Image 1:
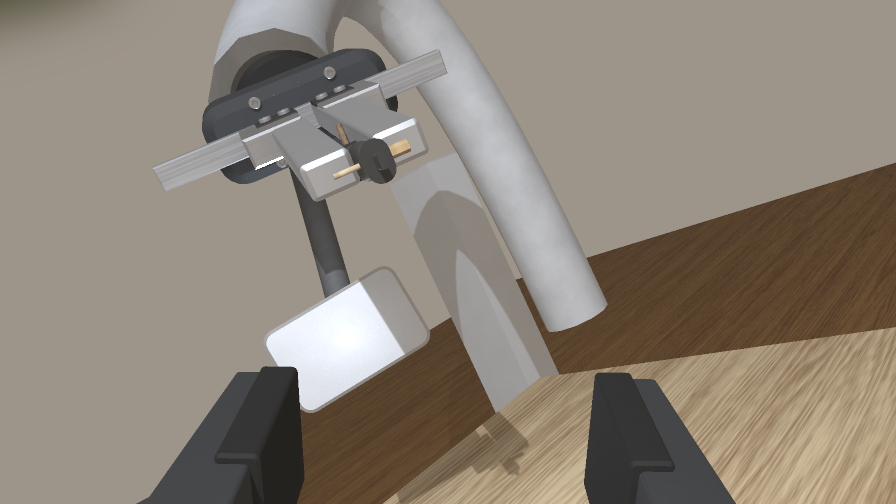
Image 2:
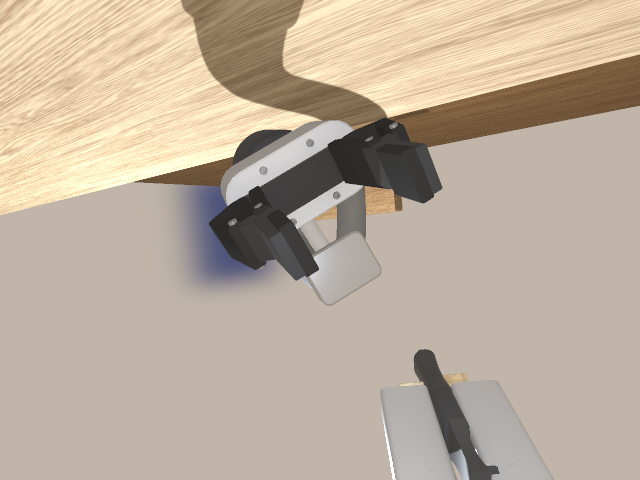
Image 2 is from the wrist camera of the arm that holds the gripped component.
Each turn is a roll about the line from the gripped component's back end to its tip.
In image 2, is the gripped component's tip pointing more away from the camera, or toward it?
Away

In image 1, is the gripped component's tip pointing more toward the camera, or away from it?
Toward
